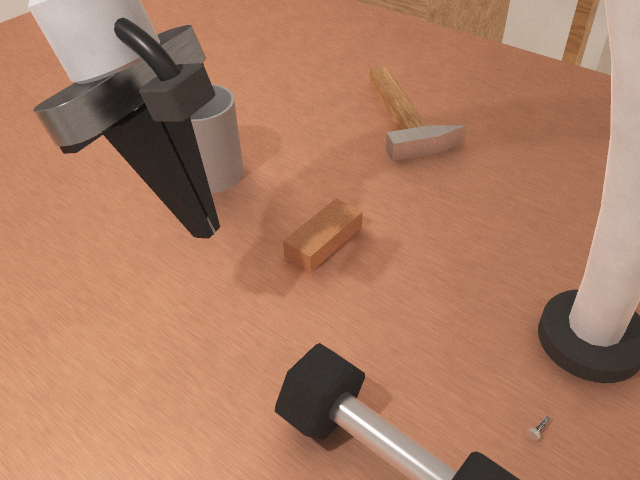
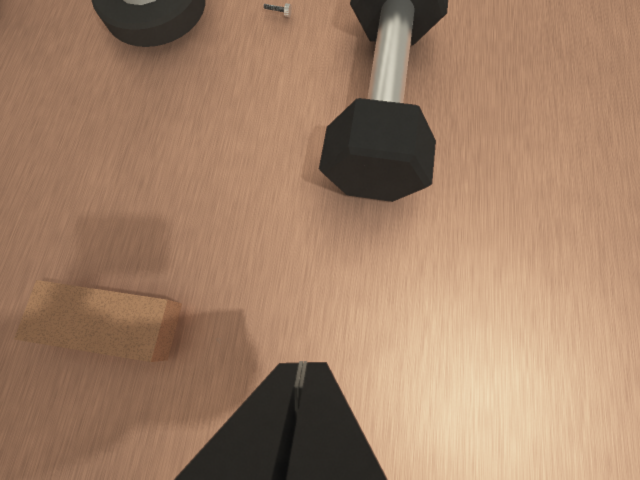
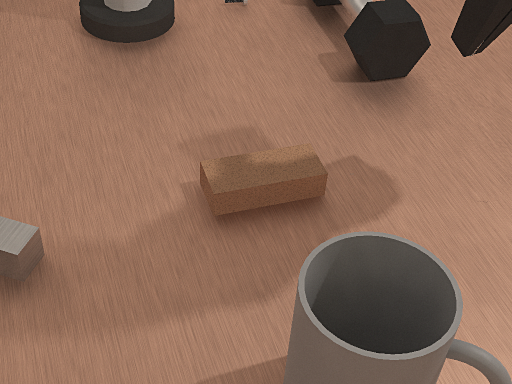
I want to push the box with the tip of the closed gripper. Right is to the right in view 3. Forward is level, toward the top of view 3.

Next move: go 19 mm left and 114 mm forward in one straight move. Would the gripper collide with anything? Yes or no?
No
